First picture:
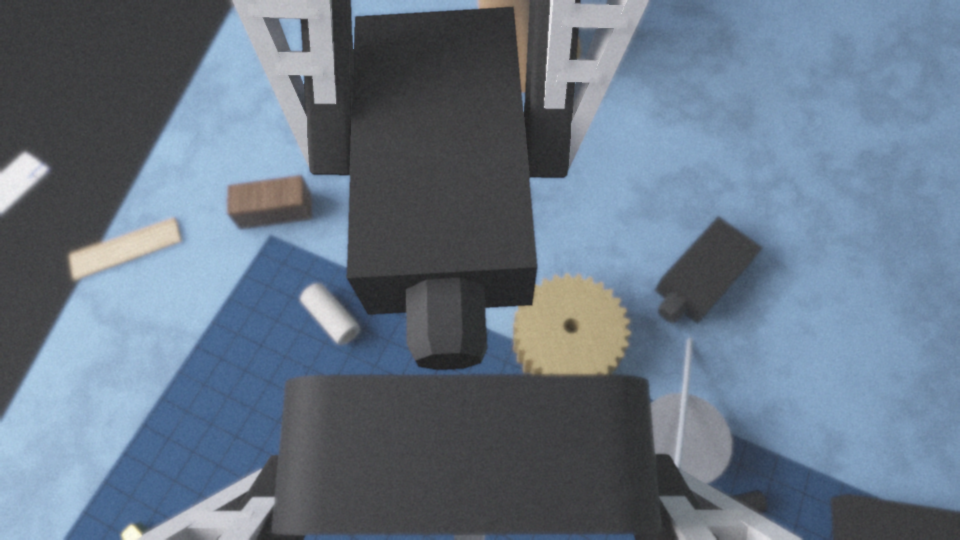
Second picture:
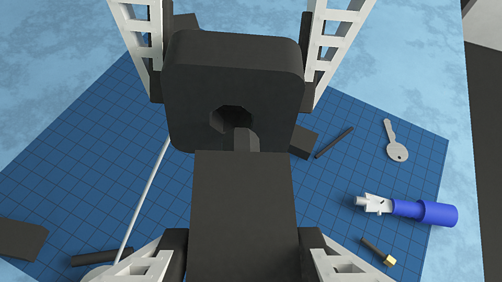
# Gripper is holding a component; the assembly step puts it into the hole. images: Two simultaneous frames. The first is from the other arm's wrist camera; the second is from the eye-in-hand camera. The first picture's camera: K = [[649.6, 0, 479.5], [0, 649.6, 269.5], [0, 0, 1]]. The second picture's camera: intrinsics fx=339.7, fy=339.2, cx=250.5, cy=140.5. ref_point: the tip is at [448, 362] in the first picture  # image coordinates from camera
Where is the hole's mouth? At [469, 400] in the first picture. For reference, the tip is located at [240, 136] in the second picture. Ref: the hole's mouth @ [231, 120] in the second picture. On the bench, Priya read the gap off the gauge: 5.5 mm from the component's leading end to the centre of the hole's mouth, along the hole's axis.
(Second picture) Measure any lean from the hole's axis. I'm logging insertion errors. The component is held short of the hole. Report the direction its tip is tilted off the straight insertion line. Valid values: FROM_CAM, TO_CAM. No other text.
TO_CAM
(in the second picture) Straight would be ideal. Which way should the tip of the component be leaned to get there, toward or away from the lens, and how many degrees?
Away from the lens, 4°
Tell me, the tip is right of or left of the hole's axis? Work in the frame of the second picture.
right
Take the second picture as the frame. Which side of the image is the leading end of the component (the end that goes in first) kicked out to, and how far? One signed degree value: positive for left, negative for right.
3°
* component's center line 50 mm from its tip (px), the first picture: [439, 81]
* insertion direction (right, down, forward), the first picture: [0.00, 0.95, -0.32]
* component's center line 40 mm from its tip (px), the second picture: [241, 266]
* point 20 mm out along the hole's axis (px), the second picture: [228, 172]
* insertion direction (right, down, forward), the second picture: [0.01, -0.79, 0.61]
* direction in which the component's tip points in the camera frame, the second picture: [-0.03, -0.84, 0.55]
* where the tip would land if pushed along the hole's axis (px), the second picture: [240, 122]
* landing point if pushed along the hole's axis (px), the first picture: [448, 401]
